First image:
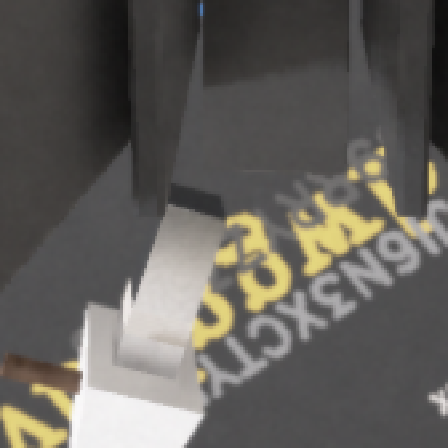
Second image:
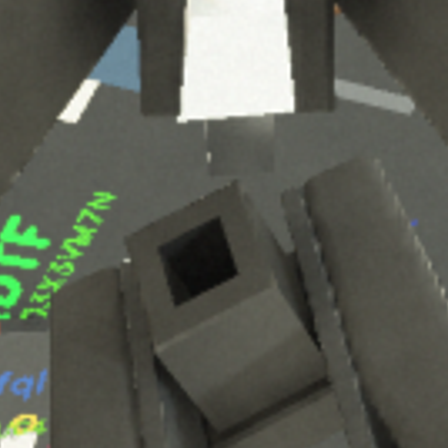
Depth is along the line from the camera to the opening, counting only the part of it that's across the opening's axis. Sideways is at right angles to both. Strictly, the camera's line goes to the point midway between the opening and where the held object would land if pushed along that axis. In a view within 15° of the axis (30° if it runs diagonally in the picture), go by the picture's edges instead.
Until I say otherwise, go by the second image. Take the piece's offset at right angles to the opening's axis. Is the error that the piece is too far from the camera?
Yes

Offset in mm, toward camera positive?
-2.2 mm

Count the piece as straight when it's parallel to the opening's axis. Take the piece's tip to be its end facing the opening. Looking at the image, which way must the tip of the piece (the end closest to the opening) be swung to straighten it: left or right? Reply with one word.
right

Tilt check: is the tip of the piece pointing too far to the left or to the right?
left

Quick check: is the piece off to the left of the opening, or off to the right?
It's off to the right.

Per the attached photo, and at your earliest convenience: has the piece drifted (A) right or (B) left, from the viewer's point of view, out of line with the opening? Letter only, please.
A

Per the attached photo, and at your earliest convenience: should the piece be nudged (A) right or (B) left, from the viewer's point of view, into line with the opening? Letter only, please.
B

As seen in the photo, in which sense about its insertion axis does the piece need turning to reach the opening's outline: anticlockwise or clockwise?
anticlockwise

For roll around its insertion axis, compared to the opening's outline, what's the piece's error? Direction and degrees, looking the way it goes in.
Clockwise 13°

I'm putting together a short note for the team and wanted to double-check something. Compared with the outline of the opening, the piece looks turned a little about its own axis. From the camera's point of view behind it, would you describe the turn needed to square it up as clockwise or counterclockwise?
Counterclockwise
